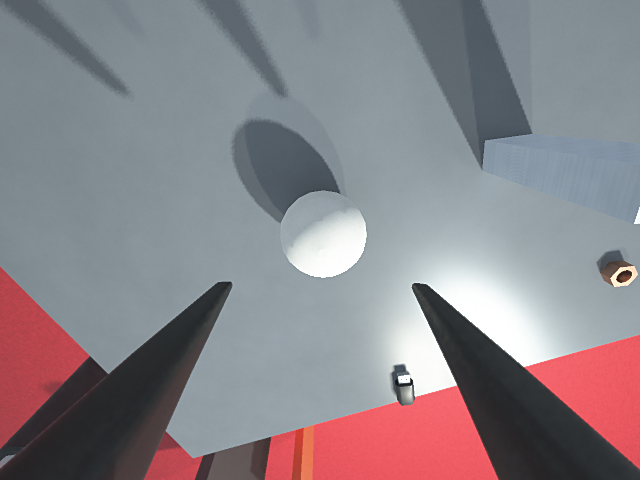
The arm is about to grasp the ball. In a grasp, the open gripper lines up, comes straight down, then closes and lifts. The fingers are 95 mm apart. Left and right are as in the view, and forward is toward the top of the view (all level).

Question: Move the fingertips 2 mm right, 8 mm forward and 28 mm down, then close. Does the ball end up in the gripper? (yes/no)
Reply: no

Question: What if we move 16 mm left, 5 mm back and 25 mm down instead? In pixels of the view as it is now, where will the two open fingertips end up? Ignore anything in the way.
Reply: (219, 268) and (373, 269)

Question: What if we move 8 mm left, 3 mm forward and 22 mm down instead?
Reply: (229, 259) and (388, 261)

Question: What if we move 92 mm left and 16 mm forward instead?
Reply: (47, 257) and (234, 258)

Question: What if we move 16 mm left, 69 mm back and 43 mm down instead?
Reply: (238, 331) and (362, 332)
